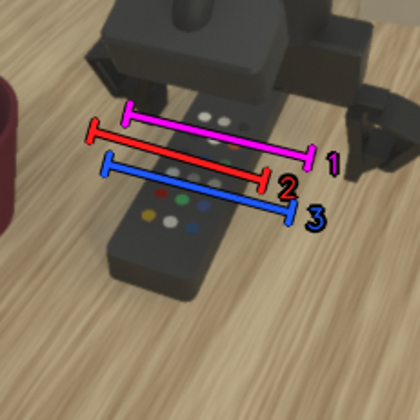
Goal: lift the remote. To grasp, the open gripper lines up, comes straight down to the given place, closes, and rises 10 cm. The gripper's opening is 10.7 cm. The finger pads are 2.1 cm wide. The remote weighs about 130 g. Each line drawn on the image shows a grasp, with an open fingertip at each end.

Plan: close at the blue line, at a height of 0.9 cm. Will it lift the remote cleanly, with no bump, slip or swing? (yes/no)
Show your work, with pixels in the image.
Open fingertips: [106, 164] and [291, 212]
Way in: clear.
The fingers overlap it by 1.1 cm from their tips.
Width at the pads: 4.7 cm
Once gripped, the pads press on it head-on.
Weight: about 130 g
Center of mass: [211, 156], 2.5 cm horizontally from the middle of where it's gripped
The pads can hold that.
Answer: yes
